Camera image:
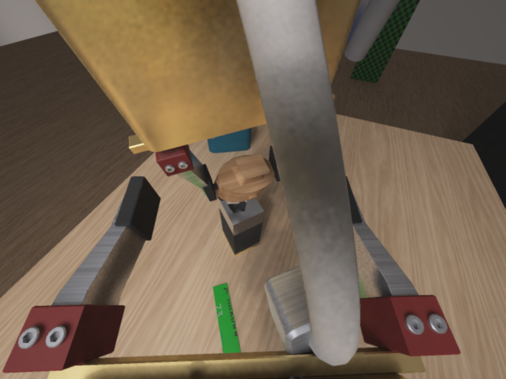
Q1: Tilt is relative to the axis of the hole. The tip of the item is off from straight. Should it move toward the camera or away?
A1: toward
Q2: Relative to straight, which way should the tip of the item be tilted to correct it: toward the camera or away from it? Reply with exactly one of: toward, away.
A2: toward
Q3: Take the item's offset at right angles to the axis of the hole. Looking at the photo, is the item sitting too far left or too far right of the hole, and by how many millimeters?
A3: Too far left, 8 mm
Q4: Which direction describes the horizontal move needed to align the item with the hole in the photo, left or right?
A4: Right
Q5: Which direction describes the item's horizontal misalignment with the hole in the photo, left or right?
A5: Left
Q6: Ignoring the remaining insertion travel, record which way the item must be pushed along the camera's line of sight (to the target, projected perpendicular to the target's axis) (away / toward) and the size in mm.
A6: Away, 2 mm
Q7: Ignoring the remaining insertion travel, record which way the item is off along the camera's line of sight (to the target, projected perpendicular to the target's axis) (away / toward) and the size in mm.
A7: Toward, 2 mm
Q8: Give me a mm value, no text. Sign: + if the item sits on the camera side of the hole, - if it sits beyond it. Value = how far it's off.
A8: 2
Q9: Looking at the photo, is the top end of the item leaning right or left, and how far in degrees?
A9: Right, 16°
